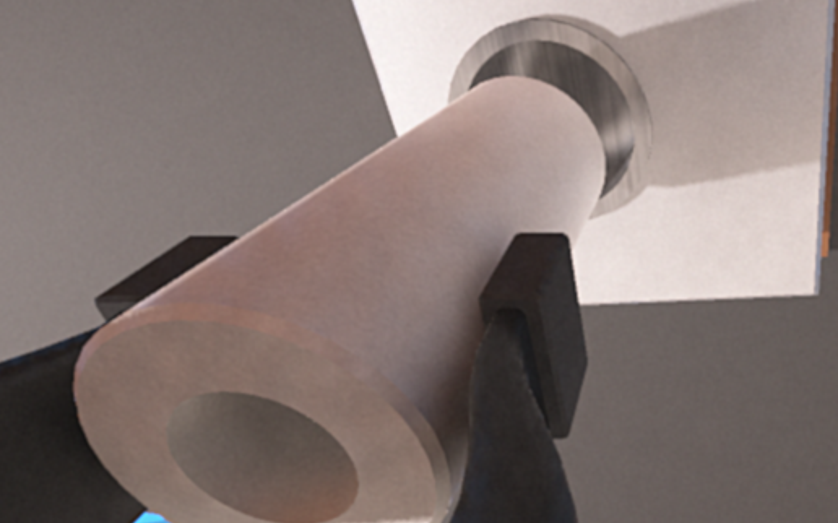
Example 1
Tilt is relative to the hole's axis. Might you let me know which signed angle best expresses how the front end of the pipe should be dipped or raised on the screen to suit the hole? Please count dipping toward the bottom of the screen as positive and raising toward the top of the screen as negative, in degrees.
-2°
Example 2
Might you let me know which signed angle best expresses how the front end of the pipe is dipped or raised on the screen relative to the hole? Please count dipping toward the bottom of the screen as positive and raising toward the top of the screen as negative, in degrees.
+2°
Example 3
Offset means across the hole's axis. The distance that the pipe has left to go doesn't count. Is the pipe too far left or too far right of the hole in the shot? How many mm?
Left, 2.8 mm
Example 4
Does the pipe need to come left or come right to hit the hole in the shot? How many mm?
Right, 2.8 mm
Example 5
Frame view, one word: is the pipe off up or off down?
down
